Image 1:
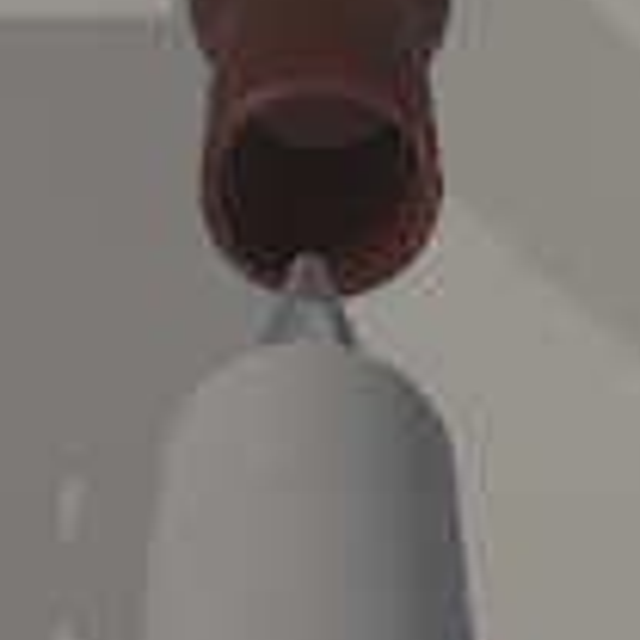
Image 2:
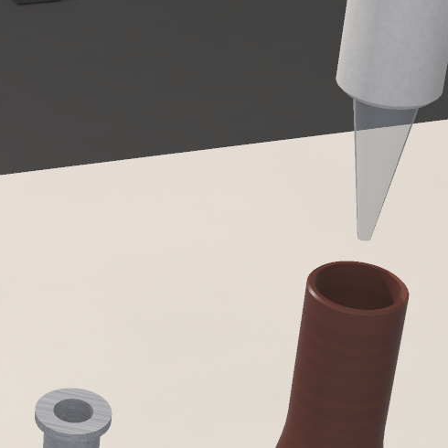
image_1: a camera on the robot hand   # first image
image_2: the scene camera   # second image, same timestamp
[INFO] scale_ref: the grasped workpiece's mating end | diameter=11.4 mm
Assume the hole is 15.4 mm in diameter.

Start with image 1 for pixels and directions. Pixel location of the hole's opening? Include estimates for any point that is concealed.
(320, 191)
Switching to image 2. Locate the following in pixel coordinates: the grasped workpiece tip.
(364, 237)
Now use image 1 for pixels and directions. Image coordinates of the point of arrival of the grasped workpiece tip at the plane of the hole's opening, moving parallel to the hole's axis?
(309, 208)
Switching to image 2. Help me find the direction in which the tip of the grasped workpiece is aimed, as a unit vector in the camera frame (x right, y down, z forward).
[-0.03, 0.87, 0.49]
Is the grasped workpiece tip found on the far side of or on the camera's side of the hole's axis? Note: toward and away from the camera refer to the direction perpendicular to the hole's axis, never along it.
camera's side
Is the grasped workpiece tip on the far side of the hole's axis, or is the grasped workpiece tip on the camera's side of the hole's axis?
camera's side
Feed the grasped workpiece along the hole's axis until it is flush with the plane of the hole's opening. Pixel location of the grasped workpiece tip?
(355, 290)
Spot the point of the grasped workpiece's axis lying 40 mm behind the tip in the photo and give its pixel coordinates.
(398, 23)
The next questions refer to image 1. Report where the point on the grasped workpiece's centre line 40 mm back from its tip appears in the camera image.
(307, 572)
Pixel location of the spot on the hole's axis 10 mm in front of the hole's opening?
(320, 246)
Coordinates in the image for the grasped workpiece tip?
(309, 269)
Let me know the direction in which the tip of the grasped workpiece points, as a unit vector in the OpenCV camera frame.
[0.00, -0.29, 0.96]
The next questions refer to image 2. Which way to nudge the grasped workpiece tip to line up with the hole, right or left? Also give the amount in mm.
0 mm
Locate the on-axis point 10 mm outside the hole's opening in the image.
(365, 237)
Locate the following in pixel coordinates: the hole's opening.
(357, 286)
